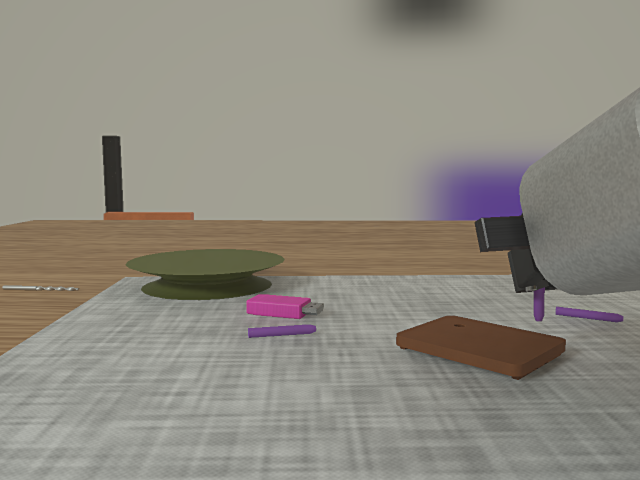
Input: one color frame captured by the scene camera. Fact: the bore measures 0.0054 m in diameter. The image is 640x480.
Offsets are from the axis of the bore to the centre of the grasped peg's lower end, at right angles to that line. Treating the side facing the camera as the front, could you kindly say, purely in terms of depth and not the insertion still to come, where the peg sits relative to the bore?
In front of it
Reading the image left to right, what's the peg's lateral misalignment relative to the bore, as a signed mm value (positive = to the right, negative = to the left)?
+37.6 mm
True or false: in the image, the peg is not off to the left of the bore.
True
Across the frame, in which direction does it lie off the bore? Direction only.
right
